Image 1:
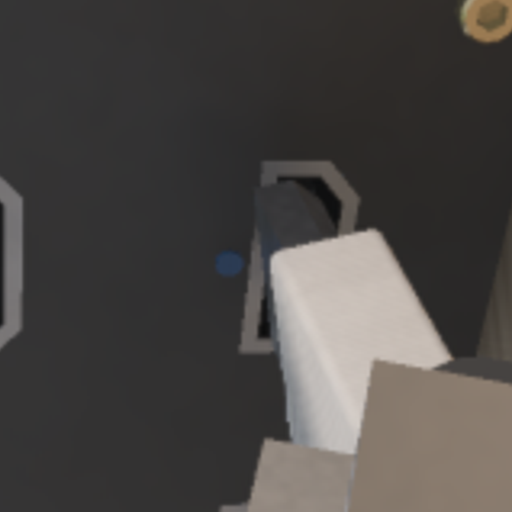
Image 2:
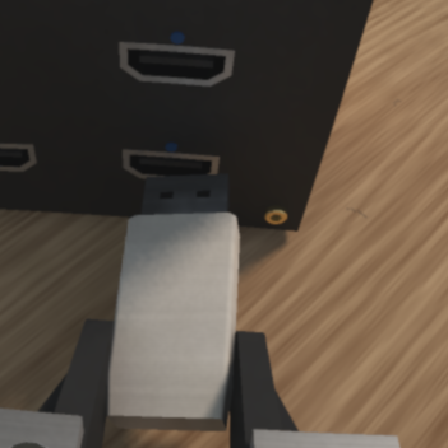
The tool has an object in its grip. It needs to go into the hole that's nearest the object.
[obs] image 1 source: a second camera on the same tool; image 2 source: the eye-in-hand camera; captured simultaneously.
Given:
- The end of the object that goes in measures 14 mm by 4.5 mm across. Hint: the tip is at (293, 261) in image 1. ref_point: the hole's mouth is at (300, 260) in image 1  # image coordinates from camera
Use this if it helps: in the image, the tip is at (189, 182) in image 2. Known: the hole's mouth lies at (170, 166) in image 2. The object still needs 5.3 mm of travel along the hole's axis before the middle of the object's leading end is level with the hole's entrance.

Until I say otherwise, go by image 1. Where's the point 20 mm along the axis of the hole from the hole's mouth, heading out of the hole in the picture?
(373, 433)
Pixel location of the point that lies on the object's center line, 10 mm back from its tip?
(337, 349)
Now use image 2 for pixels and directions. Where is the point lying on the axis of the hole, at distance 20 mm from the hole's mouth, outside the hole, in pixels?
(160, 259)
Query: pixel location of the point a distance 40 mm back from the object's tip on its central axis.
(168, 408)
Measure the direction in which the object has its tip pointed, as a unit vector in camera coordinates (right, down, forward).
[0.06, -0.90, 0.43]
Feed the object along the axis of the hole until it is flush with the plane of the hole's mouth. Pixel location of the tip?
(190, 160)
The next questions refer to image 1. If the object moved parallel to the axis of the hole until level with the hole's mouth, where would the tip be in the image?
(276, 220)
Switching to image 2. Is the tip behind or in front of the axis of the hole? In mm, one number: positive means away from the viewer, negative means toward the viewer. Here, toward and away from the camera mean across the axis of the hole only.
-2.3
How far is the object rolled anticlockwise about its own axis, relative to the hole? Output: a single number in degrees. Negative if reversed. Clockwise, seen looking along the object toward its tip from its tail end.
12
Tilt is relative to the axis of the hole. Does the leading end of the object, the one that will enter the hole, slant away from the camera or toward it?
toward
